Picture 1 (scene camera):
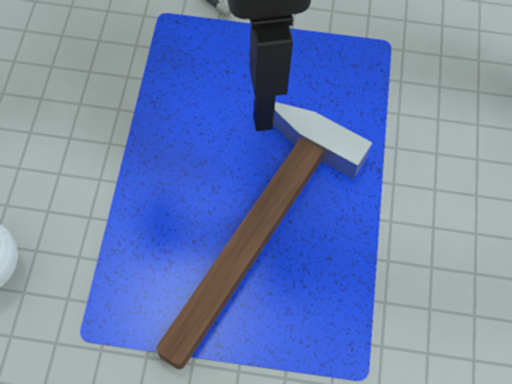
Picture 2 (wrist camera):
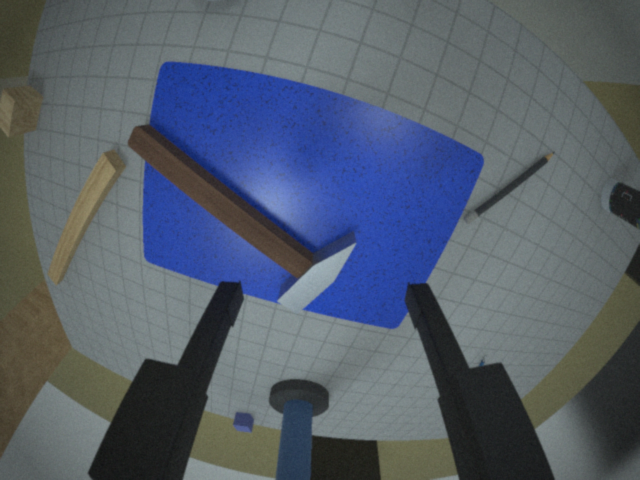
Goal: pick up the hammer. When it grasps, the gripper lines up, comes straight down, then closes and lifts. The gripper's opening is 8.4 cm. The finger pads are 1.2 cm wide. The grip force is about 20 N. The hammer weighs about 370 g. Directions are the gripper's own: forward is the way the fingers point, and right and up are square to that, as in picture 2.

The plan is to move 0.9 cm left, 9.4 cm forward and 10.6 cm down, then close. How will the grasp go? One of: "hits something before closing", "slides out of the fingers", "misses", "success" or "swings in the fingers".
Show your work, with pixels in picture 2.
Open fingertips: (273, 317) and (356, 318)
Their height above the table: 1.6 cm
Way in: clear.
Between the pads: nothing. They close 0.7 cm to the side of it.
Answer: misses
